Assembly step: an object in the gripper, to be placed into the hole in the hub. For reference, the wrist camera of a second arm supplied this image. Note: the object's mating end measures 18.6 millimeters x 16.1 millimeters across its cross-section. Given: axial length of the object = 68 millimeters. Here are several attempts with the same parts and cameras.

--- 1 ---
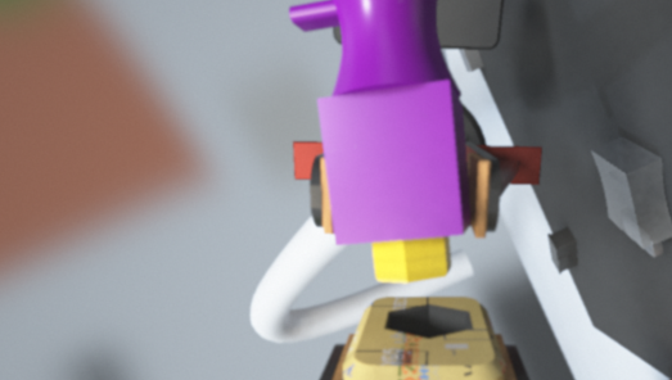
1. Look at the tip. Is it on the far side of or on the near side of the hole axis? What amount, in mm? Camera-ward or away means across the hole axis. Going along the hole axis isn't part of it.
2.3 mm to the near side
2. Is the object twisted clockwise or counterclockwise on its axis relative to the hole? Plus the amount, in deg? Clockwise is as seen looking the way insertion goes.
8.6° clockwise
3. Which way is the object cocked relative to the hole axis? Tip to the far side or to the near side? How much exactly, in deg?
5.5° to the near side
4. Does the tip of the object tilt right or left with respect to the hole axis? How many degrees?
5.3° right
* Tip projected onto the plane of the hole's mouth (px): (415,323)
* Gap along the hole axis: 11.8 mm

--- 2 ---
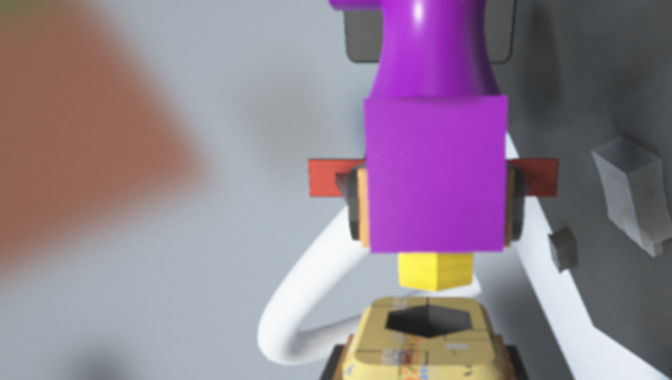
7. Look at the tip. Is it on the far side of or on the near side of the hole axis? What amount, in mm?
2.9 mm to the near side
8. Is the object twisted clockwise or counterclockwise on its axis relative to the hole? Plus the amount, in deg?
0.0°
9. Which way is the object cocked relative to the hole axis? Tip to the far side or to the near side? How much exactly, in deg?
1.1° to the far side
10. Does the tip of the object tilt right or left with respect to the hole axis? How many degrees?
0.5° right
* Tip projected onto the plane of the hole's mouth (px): (435,324)
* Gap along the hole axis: 10.9 mm

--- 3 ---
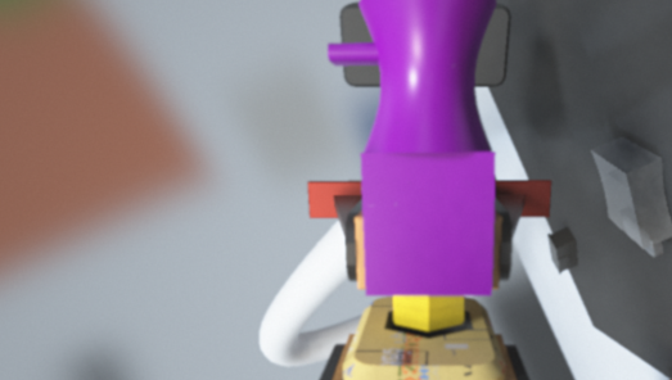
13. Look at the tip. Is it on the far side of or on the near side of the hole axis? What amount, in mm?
0.0 mm
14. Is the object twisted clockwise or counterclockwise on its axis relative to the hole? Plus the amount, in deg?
0.0°
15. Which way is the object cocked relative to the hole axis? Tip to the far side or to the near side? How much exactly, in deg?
0.0°
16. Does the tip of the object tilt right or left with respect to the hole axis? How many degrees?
0.0°
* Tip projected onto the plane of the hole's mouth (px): (428,319)
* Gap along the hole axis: 0.7 mm

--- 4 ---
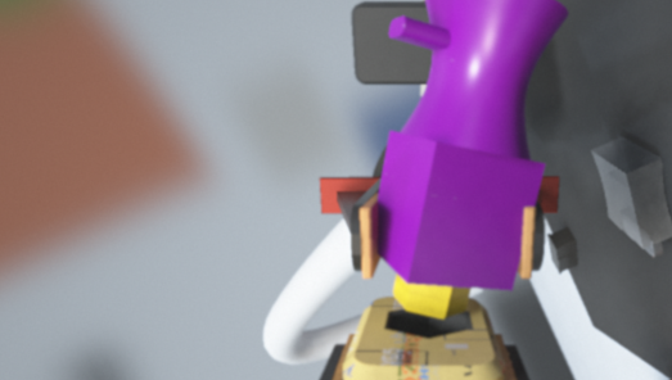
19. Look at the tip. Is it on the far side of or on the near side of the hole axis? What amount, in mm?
4.2 mm to the far side
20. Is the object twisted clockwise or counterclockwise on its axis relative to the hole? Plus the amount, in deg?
23.8° counterclockwise
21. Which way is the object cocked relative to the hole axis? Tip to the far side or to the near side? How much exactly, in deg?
1.0° to the far side
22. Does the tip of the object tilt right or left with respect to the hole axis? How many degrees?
11.8° left
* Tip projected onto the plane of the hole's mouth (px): (428,313)
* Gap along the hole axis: 2.5 mm
